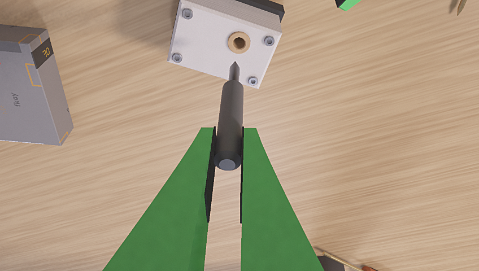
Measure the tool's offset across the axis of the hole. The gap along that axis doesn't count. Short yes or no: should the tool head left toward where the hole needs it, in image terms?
No
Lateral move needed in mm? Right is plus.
1.3 mm
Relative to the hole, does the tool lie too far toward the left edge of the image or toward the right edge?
It lies too far toward the left edge.
